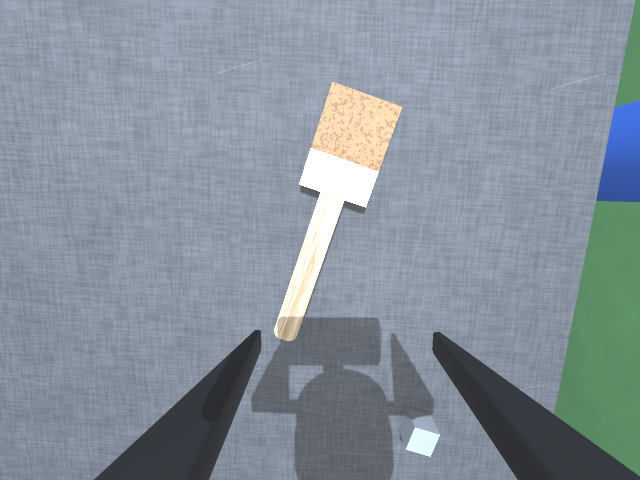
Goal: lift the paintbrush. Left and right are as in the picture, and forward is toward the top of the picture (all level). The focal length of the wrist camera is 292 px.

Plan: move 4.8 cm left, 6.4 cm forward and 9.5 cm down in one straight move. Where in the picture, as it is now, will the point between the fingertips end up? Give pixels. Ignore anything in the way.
(273, 195)

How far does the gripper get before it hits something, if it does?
About 11.4 cm
